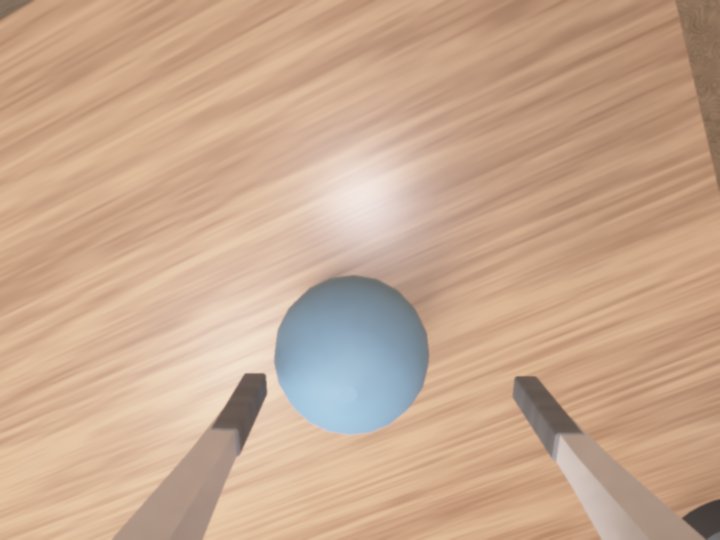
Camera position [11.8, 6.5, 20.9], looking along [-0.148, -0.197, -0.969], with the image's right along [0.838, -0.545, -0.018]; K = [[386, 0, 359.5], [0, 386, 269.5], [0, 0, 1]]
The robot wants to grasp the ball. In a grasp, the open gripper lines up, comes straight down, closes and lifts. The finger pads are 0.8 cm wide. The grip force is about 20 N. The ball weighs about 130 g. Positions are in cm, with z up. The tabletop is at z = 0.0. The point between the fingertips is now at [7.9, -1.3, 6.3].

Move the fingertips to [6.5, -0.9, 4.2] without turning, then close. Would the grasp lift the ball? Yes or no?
Yes

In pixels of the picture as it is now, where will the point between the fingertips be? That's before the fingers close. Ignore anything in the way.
[357, 369]

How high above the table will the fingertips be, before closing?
4.2 cm
